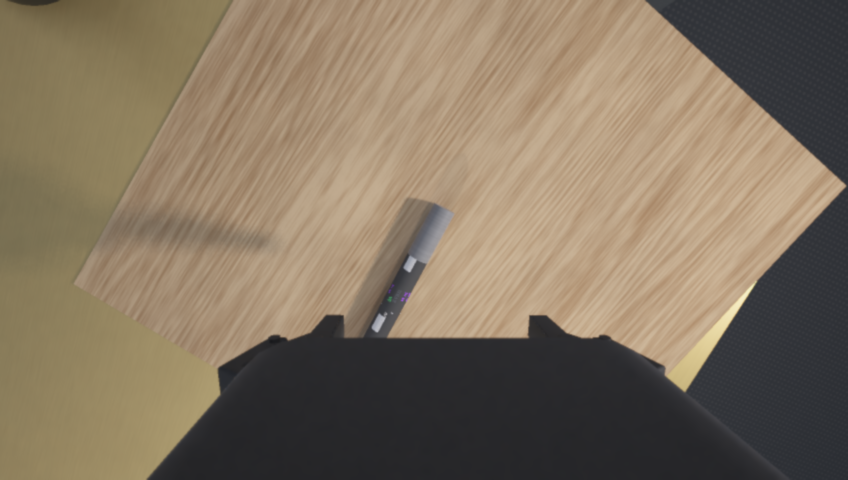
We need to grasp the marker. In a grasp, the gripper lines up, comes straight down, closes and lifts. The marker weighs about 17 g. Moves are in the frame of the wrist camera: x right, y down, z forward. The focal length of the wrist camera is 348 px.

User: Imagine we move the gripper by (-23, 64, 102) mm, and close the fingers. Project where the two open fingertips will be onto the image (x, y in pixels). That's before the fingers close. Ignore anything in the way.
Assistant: (345, 375) and (459, 375)

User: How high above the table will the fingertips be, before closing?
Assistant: 7 mm

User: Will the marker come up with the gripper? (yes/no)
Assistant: no

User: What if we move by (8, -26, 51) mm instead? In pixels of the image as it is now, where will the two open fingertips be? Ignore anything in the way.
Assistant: (375, 263) and (516, 263)

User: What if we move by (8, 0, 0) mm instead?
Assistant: (360, 325) and (544, 325)
